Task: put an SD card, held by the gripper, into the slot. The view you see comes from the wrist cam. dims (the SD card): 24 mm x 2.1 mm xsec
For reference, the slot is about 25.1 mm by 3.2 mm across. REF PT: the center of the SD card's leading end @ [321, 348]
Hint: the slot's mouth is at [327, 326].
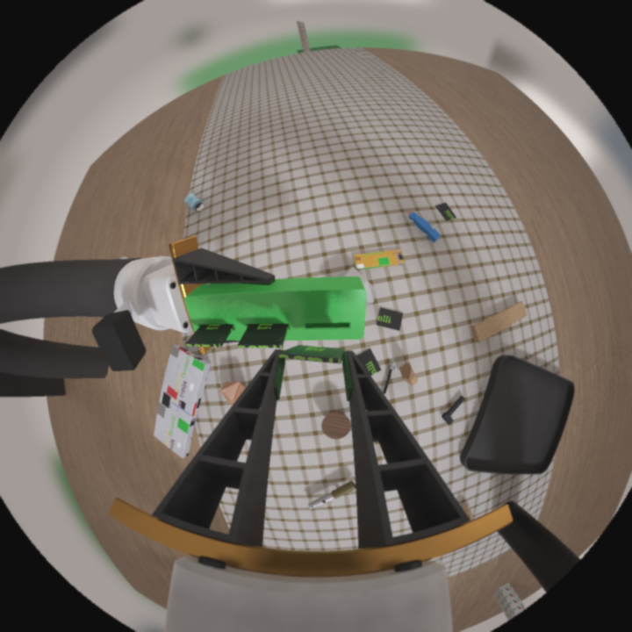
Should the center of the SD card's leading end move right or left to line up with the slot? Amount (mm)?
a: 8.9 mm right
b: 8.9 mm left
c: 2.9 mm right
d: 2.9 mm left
c
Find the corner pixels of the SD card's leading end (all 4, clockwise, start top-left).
[298, 344], [344, 348], [344, 352], [298, 348]
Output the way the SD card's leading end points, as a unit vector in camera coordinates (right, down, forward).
[0.17, 0.02, 0.98]
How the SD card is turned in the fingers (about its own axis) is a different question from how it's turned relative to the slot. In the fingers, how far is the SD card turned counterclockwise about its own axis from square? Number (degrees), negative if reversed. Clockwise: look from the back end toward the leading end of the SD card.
-2.8
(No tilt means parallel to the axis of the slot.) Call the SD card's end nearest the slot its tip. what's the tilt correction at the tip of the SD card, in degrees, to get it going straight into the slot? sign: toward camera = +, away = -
+30.3°
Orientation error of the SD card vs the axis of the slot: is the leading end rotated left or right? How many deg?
right, 7.1°
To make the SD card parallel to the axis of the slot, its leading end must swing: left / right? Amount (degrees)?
left, 7.1°
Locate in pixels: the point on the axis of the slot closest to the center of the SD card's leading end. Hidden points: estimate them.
[327, 341]
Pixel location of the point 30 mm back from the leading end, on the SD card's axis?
[310, 357]
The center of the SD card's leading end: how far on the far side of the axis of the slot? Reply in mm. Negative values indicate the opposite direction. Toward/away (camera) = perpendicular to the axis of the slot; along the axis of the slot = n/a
4.6
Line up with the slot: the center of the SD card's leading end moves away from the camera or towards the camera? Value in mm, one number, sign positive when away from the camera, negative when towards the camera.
-4.6
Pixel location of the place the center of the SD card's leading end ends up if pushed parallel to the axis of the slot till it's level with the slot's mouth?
[321, 332]
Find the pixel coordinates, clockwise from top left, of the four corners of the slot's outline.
[304, 324], [349, 323], [349, 328], [305, 328]
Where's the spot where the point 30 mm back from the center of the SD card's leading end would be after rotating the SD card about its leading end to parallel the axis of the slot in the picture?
[318, 392]
